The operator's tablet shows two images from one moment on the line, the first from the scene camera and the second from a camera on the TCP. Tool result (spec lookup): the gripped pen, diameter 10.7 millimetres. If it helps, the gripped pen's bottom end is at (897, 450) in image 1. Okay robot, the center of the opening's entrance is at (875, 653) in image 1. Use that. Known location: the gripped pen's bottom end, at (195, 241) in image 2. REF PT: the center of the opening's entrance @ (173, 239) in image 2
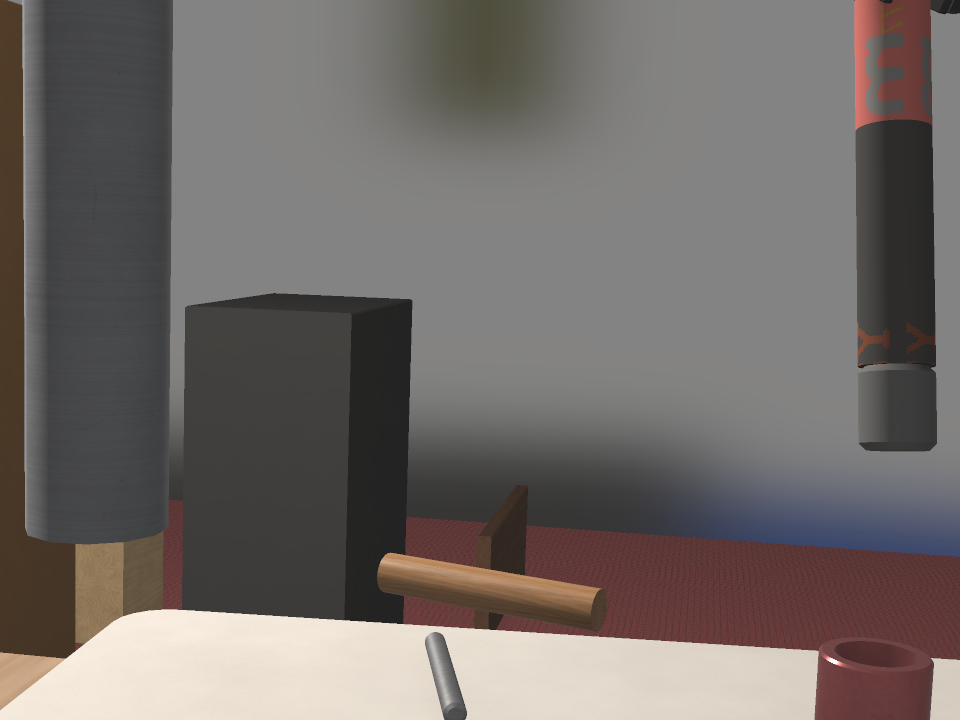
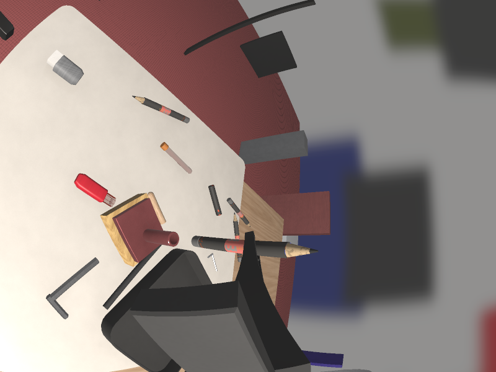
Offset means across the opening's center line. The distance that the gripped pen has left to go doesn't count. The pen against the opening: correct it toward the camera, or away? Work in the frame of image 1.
away
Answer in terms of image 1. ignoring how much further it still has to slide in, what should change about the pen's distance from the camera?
make it farther
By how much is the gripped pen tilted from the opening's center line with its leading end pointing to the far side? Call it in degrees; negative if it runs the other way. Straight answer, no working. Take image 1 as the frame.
-10.8
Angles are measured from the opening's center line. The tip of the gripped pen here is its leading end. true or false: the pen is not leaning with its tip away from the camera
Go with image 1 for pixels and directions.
true
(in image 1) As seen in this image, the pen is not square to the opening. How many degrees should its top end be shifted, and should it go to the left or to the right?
4.3 degrees, to the right
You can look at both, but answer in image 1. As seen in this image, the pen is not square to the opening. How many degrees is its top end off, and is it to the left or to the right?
4.3 degrees, to the left
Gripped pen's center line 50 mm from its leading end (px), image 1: (893, 106)
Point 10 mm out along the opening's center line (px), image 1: (880, 586)
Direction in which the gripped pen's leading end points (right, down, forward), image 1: [-0.02, 0.99, -0.10]
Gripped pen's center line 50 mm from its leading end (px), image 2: (232, 245)
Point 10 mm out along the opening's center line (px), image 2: (180, 240)
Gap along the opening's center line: 30.0 mm
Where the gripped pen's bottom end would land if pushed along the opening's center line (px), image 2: (174, 238)
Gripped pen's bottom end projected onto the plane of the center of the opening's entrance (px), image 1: (883, 656)
